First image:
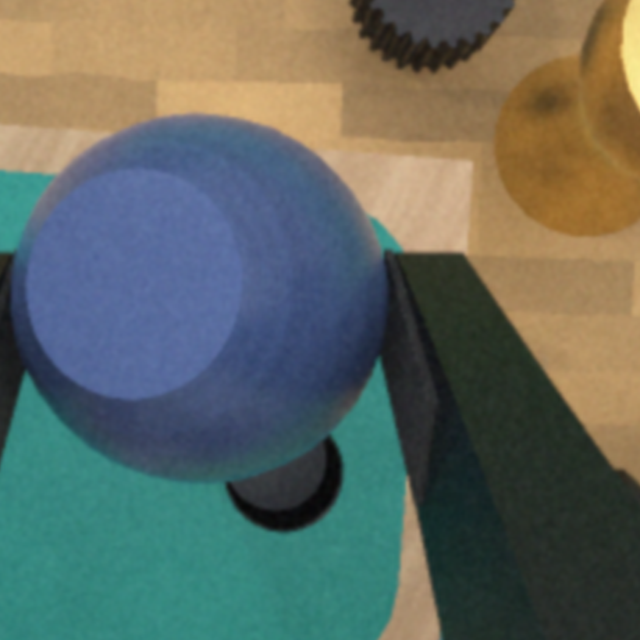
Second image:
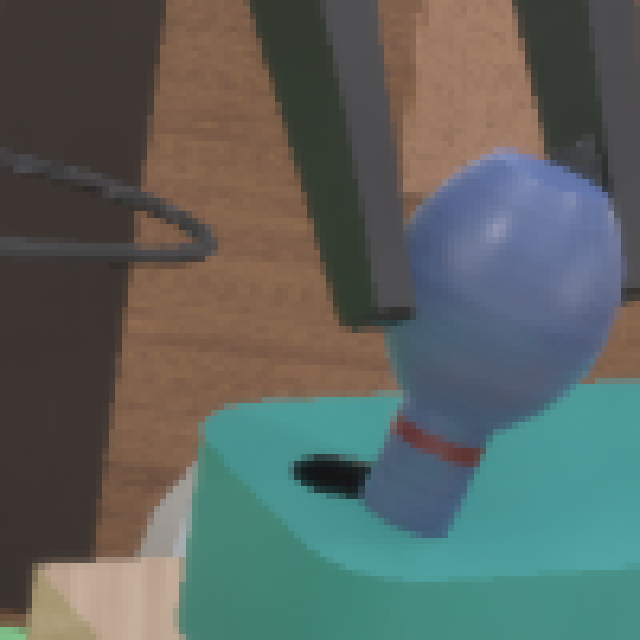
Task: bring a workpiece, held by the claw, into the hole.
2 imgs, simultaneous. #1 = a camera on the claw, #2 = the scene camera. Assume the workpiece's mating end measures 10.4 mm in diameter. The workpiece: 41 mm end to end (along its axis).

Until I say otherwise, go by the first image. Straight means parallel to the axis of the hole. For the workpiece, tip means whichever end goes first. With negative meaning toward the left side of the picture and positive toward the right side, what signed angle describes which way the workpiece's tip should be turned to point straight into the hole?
-17°

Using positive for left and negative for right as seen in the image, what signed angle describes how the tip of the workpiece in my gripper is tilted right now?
-17°

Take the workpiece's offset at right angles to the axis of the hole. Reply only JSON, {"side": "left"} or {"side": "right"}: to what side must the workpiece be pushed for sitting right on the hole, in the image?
{"side": "left"}

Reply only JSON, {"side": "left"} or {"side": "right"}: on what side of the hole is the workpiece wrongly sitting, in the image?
{"side": "right"}

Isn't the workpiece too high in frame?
Yes

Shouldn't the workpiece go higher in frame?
No

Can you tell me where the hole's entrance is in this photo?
[283, 472]

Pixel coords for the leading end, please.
[291, 320]

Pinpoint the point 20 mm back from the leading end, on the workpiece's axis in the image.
[232, 307]

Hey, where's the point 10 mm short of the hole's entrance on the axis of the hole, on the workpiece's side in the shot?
[291, 483]

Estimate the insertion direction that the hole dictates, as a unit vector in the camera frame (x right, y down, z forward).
[0.00, 0.03, 1.00]

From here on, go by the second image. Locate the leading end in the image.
[403, 518]

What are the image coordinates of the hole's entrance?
[340, 476]

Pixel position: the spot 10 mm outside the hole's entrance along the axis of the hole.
[353, 393]

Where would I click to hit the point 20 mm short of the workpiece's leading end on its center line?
[476, 350]

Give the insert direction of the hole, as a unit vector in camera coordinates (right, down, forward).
[-0.11, 0.90, 0.41]

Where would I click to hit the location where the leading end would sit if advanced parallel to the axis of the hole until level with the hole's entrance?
[401, 531]

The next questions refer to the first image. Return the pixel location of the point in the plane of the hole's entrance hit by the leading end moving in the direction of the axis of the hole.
[289, 321]
